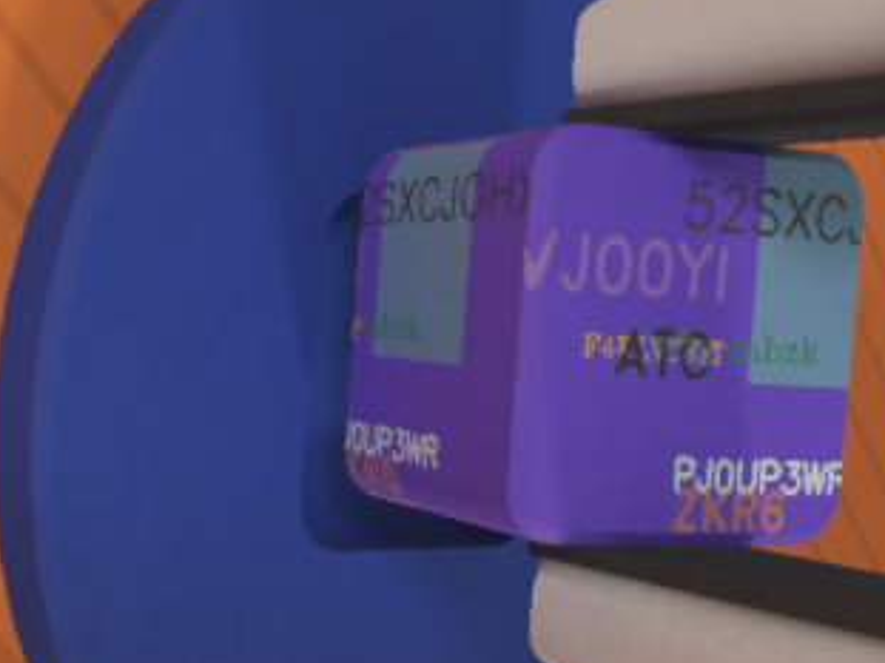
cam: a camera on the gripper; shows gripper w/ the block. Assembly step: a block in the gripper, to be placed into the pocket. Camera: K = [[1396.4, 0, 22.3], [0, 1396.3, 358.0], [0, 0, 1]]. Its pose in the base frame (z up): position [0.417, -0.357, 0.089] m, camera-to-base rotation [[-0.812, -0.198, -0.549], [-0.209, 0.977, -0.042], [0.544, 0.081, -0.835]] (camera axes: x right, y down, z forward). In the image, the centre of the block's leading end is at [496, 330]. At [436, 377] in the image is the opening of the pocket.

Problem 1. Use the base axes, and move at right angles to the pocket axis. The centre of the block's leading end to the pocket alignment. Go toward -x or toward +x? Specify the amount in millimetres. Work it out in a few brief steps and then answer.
Move toward the bottom of the picture ≈ 4.5 mm, along [-0.14, 0.99, 0.00]
Move away from the viewer ≈ 1.1 mm, along [-0.99, -0.14, 0.00]
x: 4.5 × -0.14 + 1.1 × -0.99 = -1.7 mm
Final answer: -x, 1.7 mm
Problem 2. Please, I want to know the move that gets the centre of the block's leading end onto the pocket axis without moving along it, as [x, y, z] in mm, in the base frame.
[-1.7, 4.3, 0.0]
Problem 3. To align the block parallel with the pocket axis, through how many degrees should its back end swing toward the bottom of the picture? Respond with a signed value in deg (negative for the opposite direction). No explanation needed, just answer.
0
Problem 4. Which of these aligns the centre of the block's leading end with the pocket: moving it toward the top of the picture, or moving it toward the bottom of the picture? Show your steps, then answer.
Leading end at [496, 330], pocket at [436, 377]
Gap along the axis ≈ 6.6 mm
Pushed straight in, it lands at [433, 325]
Its miss has a component of 51.5 px toward the top of the picture
Scale that way ≈ 11.48 px/mm
Offset = 51.5 / 11.48 = 4.5 mm
Final answer: down
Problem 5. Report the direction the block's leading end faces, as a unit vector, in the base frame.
[-0.27, -0.03, -0.96]
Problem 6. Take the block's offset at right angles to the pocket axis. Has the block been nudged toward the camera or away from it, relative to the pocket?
Toward it
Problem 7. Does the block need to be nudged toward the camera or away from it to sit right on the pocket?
Away from it
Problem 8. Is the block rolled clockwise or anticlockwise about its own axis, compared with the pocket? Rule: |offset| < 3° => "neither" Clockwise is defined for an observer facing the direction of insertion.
neither
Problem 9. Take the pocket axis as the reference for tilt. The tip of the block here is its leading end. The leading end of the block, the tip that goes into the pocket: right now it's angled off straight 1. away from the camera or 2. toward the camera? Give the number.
1
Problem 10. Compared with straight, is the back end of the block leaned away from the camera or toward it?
Toward the camera
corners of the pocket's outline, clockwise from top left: [329, 183], [562, 223], [529, 545], [294, 553]
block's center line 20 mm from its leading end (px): [675, 341]
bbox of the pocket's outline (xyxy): [294, 183, 562, 553]
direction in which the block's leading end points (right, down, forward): [-0.30, -0.06, 0.95]
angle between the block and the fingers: 11°
